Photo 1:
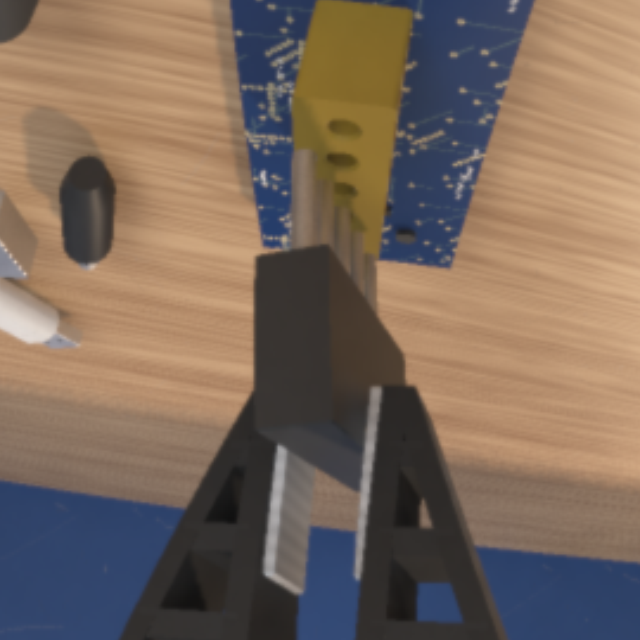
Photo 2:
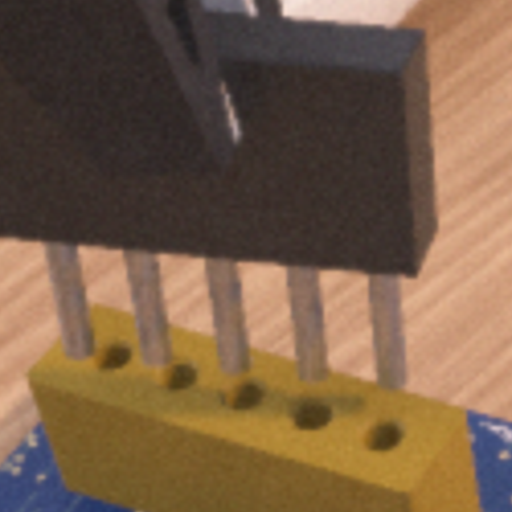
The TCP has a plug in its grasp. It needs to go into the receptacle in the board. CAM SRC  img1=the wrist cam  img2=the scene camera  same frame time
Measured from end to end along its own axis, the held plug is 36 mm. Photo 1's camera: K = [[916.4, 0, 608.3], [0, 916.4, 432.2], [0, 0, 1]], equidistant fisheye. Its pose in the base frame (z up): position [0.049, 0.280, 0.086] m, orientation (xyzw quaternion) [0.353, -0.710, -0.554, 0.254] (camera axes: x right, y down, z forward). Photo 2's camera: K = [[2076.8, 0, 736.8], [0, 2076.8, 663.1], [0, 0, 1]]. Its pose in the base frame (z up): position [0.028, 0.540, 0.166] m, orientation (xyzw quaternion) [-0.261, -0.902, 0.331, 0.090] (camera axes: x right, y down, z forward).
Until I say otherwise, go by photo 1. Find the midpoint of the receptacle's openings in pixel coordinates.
[340, 190]
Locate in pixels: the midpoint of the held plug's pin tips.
[338, 211]
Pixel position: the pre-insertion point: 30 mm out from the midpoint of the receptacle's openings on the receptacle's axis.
[310, 393]
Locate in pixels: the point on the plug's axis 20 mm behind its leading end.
[340, 346]
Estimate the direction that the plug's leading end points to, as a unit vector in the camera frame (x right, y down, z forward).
[-0.12, -0.97, 0.22]
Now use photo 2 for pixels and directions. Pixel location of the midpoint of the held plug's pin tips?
[235, 366]
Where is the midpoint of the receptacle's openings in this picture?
[243, 393]
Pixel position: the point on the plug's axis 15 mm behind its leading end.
[217, 234]
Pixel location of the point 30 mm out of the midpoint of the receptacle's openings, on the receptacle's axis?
[180, 148]
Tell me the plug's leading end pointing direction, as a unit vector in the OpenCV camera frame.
[-0.04, 0.75, 0.67]
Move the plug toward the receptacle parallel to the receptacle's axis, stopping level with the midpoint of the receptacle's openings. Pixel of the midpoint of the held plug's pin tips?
[242, 391]
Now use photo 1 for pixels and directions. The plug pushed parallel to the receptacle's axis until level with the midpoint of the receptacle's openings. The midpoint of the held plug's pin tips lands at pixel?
[342, 190]
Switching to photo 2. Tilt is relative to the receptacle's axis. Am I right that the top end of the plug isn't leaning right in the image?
No
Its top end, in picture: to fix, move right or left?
left
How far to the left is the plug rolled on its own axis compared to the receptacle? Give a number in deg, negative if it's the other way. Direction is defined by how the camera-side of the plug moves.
-16
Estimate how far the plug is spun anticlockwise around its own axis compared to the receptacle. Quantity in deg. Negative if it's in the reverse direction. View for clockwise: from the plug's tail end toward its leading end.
16
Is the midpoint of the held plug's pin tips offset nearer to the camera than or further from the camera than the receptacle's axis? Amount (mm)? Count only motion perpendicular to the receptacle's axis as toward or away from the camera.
0.3 mm further
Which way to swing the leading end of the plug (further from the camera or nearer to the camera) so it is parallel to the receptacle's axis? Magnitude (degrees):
7° further
